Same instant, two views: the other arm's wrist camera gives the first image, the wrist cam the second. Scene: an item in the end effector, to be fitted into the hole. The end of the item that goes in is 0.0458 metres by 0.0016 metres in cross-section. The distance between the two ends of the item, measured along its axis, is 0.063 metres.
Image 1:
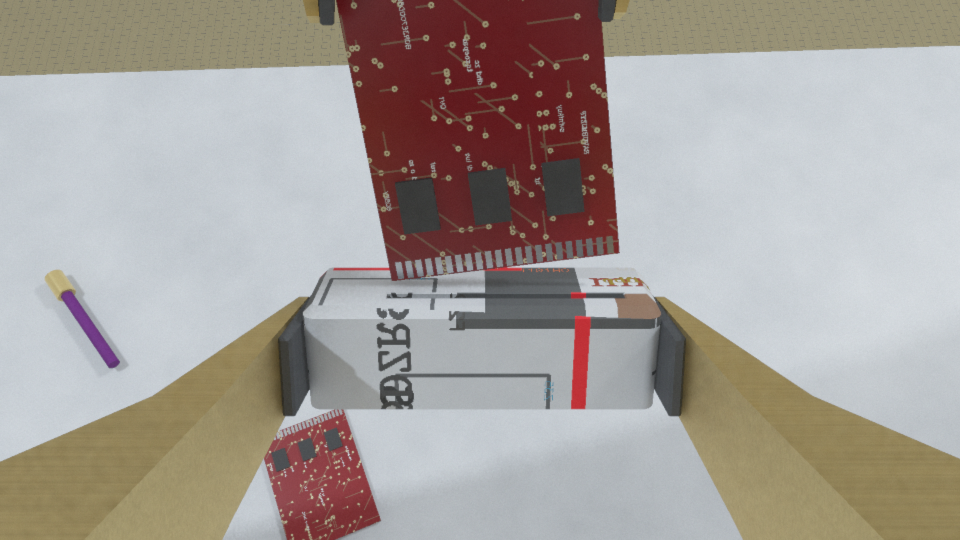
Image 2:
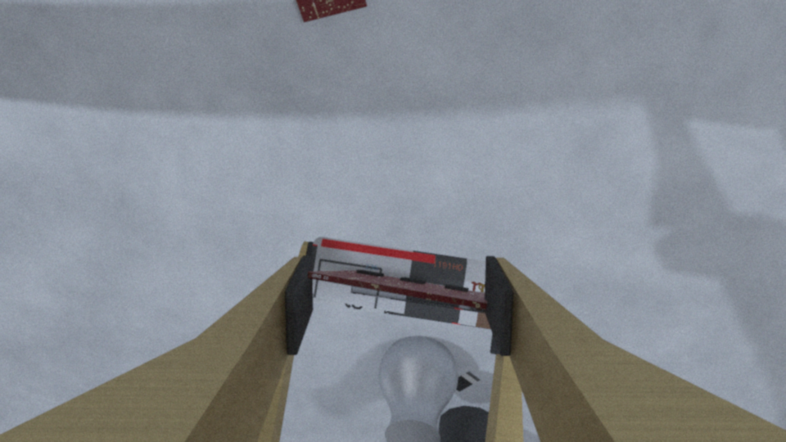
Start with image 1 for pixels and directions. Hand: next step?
Tilt the item's back end 8° right, pivoting on its leading end. Move the item 5.4 mm to the near side. Then push it straight in.
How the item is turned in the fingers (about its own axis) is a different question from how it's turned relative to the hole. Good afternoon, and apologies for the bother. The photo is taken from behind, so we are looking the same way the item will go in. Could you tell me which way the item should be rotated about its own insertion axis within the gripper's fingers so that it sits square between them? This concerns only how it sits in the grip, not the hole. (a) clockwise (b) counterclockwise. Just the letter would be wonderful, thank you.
b
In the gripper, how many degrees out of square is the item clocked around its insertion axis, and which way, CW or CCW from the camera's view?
9° CW
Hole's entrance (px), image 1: [505, 295]
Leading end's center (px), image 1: [504, 266]
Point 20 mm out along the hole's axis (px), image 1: [506, 197]
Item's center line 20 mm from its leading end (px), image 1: [491, 170]
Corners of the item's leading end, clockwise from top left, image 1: [394, 278], [616, 251], [618, 254], [393, 281]
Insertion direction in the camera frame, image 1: [0.00, 0.93, 0.38]
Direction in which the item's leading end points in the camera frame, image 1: [0.14, 0.91, 0.38]
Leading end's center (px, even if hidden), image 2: [420, 283]
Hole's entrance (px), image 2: [417, 299]
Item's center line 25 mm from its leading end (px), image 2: [411, 285]
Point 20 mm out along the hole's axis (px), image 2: [419, 302]
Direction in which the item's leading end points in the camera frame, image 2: [0.15, 0.07, 0.99]
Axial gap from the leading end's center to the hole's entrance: 3.9 mm
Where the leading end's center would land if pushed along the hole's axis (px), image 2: [419, 283]
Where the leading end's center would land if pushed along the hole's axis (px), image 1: [504, 284]
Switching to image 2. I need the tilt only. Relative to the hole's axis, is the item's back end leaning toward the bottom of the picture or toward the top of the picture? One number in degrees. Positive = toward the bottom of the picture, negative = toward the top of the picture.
0
